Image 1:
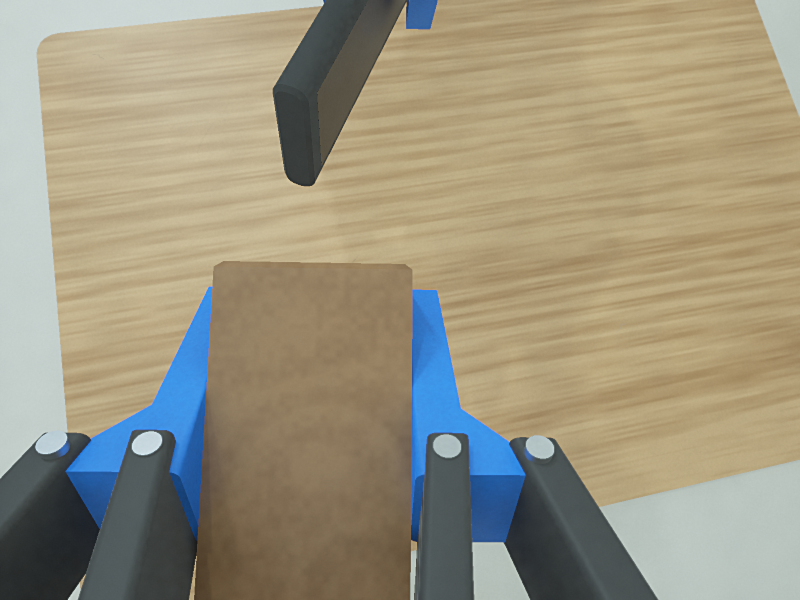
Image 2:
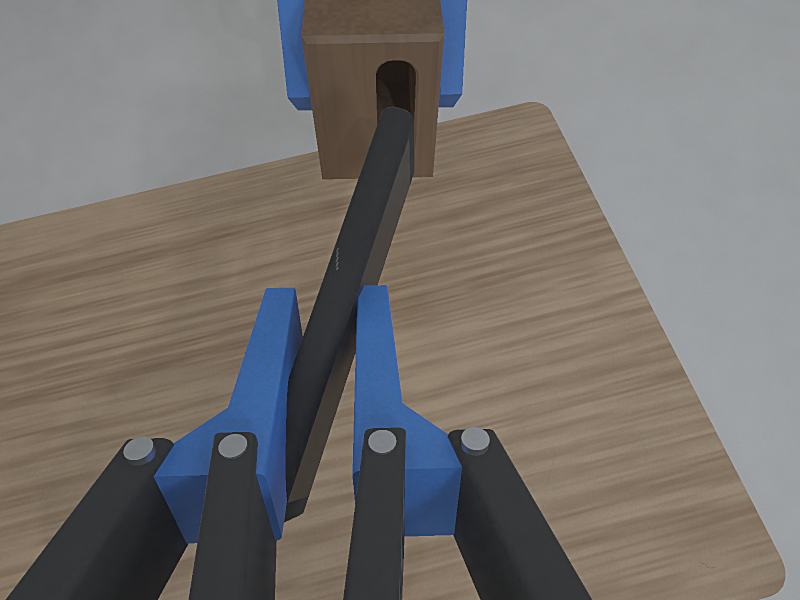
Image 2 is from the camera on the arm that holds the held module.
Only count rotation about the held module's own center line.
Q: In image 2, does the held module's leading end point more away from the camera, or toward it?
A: Away
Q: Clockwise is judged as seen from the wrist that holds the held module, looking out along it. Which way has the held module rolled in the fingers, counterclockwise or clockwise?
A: Counterclockwise
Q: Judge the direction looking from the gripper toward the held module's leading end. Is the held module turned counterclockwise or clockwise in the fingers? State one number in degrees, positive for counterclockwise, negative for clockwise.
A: 3
